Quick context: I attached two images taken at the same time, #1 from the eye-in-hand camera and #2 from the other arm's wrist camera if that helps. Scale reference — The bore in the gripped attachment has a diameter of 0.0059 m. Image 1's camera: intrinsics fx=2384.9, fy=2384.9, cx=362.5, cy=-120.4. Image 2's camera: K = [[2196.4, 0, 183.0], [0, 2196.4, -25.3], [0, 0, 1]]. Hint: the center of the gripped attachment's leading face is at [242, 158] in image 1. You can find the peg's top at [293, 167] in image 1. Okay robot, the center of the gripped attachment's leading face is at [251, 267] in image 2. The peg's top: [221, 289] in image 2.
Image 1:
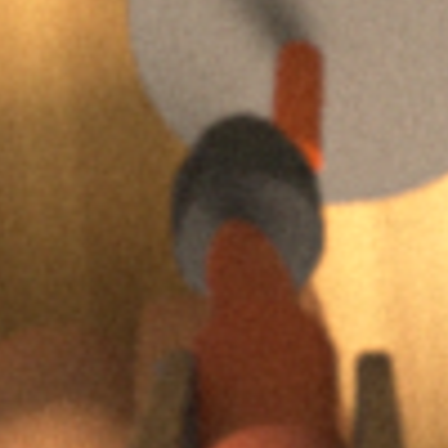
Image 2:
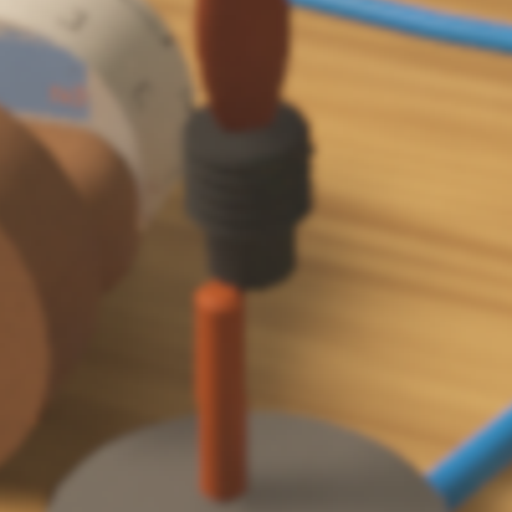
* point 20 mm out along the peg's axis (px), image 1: [287, 261]
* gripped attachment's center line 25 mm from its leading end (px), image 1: [253, 273]
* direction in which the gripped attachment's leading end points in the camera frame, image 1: [-0.09, -0.30, 0.95]
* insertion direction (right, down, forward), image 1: [0.00, -0.32, 0.95]
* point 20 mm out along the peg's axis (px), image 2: [219, 129]
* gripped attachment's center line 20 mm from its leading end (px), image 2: [246, 115]
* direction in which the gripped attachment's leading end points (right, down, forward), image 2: [0.05, 0.88, 0.47]
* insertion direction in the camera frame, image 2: [0.02, 0.92, 0.39]
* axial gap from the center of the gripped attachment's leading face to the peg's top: 0.6 mm
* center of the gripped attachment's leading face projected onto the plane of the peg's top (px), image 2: [251, 271]
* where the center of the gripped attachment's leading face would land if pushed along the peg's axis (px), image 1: [242, 156]

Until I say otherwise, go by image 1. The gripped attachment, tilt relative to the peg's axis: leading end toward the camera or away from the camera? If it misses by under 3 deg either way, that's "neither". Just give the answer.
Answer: neither

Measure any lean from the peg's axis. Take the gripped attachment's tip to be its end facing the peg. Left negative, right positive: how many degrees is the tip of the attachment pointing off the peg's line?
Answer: -5°

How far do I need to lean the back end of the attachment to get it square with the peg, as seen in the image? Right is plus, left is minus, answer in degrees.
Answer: -5°

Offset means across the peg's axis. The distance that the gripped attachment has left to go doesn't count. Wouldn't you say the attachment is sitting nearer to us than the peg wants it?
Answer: Yes

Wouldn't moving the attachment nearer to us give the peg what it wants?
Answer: No
